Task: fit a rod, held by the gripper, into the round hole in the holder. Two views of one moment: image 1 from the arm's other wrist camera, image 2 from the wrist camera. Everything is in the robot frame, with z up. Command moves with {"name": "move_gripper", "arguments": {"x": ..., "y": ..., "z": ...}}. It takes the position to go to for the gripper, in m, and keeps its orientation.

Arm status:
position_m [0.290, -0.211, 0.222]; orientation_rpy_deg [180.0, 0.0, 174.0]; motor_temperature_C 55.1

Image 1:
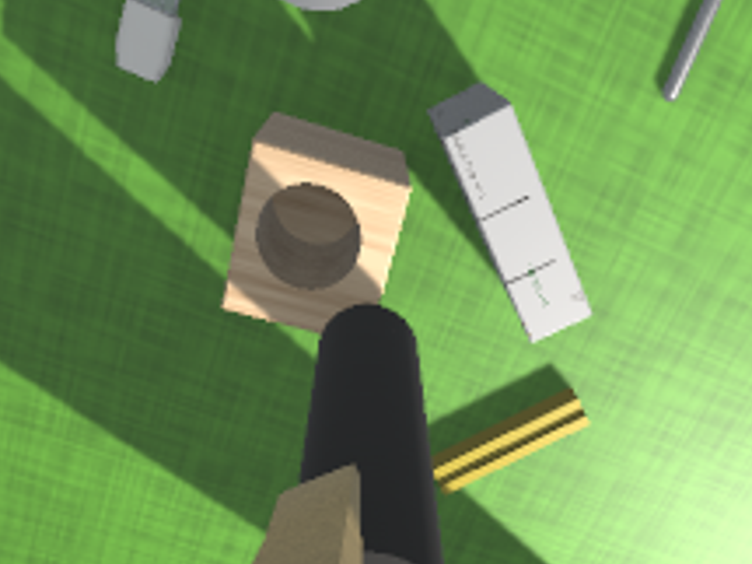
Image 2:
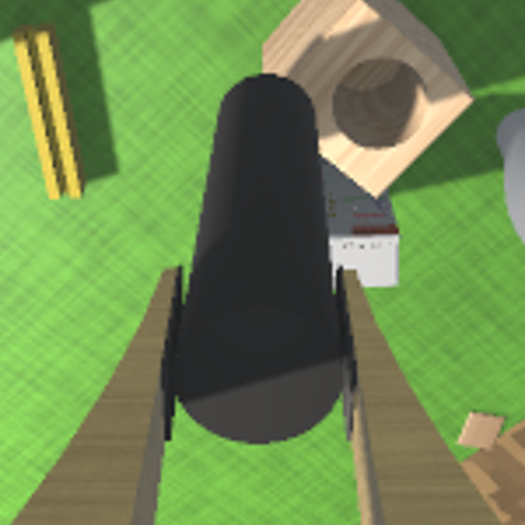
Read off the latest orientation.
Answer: [180.0, 0.0, 174.0]
